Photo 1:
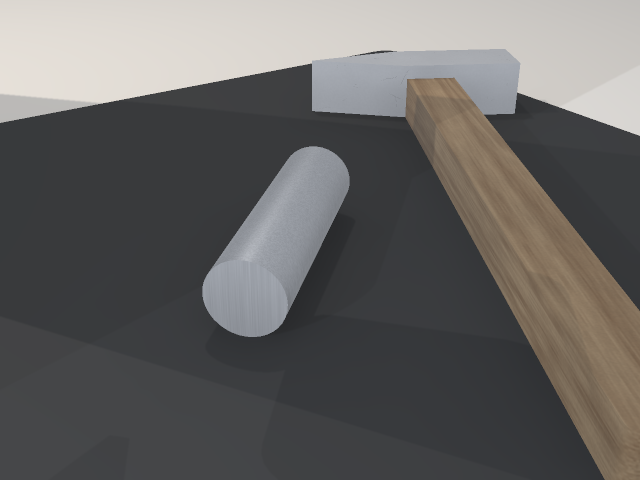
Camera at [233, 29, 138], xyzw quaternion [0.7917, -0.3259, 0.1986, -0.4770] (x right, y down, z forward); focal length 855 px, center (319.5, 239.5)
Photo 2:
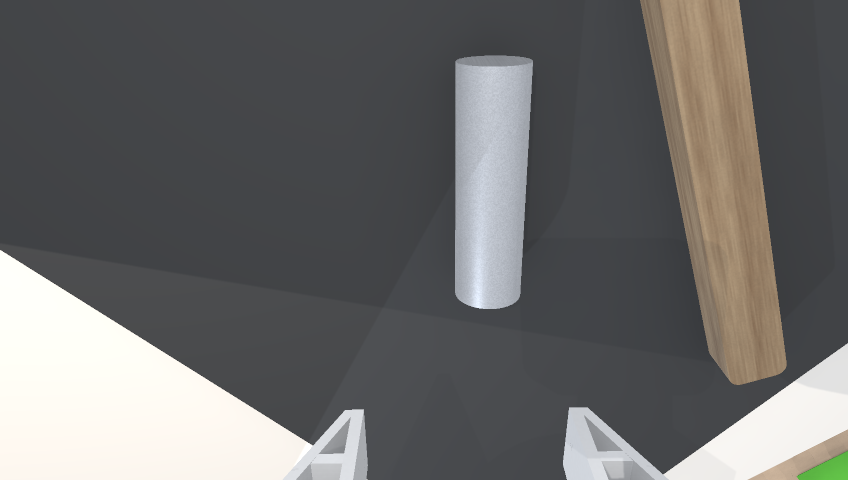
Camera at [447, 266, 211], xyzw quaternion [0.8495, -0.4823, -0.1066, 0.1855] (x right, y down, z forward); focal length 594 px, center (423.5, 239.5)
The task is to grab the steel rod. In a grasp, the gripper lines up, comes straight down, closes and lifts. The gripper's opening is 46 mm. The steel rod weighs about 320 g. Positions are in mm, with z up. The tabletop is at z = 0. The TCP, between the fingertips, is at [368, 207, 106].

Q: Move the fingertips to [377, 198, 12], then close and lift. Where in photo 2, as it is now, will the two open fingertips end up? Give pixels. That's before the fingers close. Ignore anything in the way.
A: [423, 248] and [547, 247]

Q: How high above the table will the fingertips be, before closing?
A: 12 mm

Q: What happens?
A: It's held firmly, and lifts cleanly.
